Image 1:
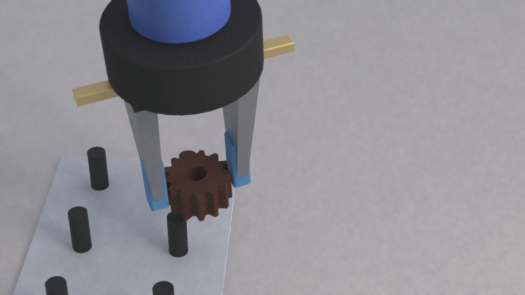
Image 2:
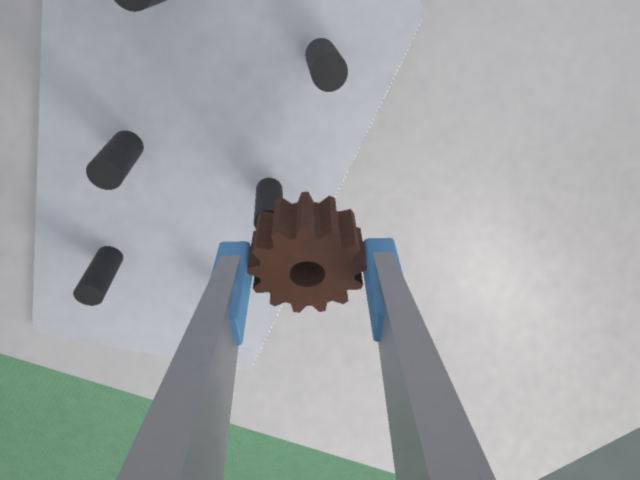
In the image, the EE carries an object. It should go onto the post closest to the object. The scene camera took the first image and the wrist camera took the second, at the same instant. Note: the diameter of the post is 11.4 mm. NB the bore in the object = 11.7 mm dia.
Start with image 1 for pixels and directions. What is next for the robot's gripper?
Tilt the object's tail end 3 degrees to the right and 6 degrees away from the viewer, pivoting on its leading end. Move the object 13 mm to the left and 4 mm toward the viewer. Then guide it straight on.
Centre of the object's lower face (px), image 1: (198, 196)
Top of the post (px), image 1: (176, 216)
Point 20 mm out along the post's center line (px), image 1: (174, 190)
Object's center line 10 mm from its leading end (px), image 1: (197, 184)
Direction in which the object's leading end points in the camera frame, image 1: [0.03, 0.73, 0.68]
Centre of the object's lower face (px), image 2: (307, 236)
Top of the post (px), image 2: (268, 222)
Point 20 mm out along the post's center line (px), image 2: (268, 255)
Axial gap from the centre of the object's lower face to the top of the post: 11 mm
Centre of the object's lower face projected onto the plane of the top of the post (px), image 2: (305, 220)
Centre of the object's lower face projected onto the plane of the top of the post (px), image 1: (199, 211)
